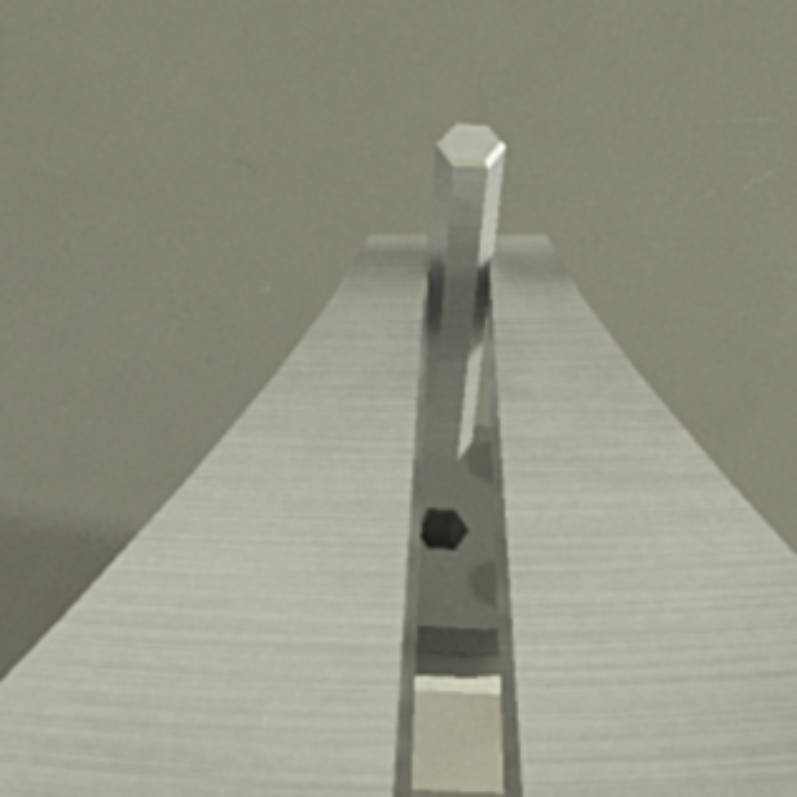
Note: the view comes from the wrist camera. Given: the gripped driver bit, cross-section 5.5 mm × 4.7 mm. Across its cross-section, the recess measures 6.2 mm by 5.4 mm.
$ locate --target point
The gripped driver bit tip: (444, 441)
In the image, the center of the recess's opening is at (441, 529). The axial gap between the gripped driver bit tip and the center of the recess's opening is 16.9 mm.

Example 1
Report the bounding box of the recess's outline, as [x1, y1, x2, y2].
[415, 508, 467, 550]
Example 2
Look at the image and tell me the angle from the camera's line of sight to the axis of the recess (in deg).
32
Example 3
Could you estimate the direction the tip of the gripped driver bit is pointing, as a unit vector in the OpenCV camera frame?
[-0.06, 0.75, 0.66]
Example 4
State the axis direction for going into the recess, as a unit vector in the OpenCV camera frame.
[-0.13, 0.75, 0.65]
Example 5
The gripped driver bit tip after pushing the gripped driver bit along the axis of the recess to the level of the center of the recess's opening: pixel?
(426, 528)
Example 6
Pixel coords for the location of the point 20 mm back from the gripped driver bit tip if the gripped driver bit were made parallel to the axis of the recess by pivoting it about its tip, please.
(470, 314)
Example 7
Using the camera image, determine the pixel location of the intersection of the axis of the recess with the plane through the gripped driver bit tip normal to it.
(461, 442)
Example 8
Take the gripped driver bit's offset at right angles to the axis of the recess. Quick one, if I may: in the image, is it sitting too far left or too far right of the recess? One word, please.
left
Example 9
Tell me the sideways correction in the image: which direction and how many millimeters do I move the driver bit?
Right, 1.7 mm
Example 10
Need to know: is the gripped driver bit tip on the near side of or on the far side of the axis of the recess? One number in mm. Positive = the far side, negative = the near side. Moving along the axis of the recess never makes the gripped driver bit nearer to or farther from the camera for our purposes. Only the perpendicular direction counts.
-0.4
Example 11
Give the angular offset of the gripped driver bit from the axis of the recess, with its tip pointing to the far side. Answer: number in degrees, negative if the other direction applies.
2
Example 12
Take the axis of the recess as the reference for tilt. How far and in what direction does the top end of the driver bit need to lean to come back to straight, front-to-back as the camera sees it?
2° away from the camera
